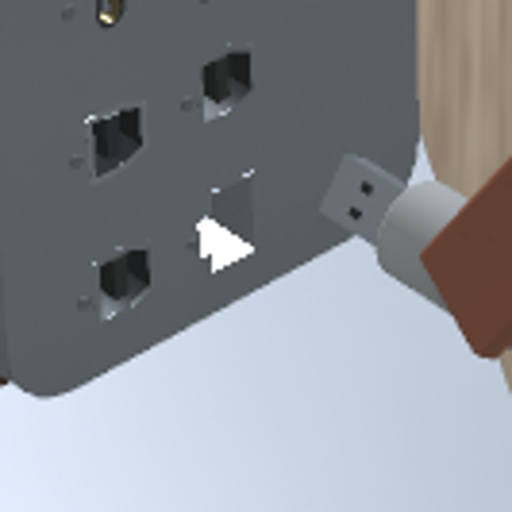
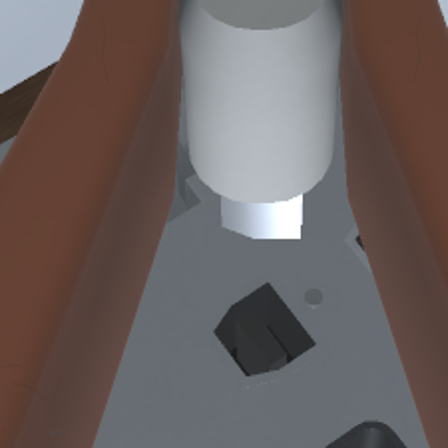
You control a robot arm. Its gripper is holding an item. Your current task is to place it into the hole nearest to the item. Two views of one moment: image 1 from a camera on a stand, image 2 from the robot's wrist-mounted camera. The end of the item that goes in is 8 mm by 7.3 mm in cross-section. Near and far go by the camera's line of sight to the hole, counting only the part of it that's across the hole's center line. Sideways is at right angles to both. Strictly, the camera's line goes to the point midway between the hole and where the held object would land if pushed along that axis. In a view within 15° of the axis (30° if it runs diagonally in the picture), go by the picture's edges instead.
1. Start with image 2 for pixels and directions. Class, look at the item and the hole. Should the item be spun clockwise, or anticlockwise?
anticlockwise
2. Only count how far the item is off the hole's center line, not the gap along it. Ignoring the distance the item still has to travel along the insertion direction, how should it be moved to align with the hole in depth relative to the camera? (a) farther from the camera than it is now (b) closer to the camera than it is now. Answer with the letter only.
b
